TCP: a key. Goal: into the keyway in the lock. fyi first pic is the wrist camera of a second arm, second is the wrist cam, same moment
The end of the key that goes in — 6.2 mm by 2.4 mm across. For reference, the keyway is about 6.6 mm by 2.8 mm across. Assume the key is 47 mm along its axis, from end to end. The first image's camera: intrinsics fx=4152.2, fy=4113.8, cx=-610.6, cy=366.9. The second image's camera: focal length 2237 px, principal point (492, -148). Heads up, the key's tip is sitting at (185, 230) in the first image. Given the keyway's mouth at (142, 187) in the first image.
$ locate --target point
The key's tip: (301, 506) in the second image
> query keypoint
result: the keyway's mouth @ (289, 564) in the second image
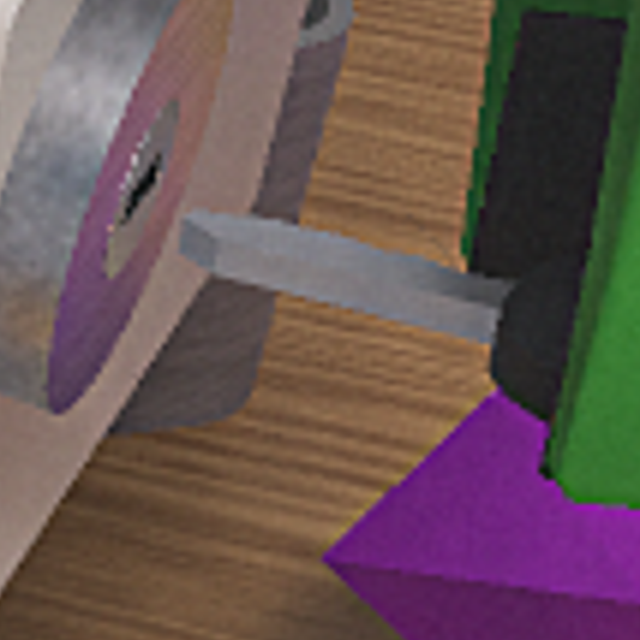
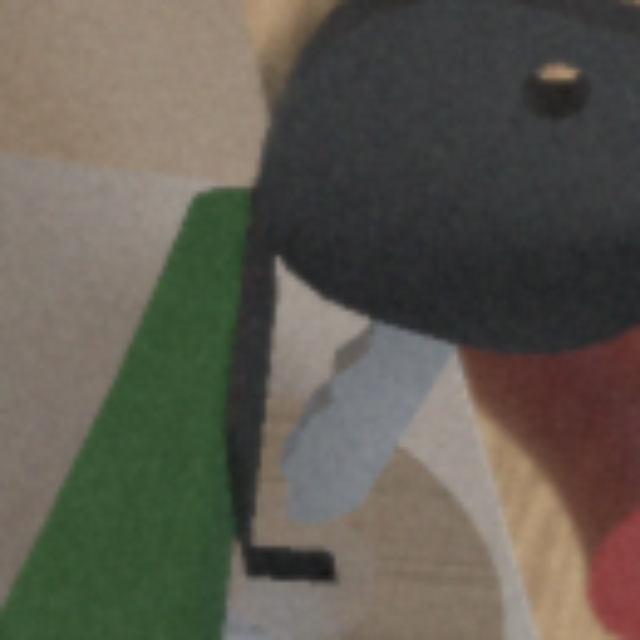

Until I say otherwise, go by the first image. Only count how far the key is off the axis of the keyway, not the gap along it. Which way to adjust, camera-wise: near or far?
Near.
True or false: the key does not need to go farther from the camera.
True
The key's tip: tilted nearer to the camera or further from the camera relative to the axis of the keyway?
Further
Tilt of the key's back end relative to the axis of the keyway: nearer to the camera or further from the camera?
Nearer
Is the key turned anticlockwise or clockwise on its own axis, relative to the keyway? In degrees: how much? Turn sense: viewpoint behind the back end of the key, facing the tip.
Clockwise, 13°
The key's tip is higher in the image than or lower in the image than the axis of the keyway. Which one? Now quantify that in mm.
Lower, 2 mm
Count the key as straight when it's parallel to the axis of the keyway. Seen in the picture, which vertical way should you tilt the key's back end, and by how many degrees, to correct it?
Down, 5°
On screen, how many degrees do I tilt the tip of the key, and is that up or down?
5°, up
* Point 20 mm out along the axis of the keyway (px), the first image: (446, 293)
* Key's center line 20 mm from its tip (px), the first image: (496, 309)
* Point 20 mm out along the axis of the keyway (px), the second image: (391, 353)
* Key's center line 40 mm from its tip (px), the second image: (540, 98)
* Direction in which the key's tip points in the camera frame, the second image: [-0.39, 0.74, 0.55]
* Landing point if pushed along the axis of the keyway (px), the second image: (285, 540)
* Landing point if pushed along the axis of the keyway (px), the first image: (135, 213)
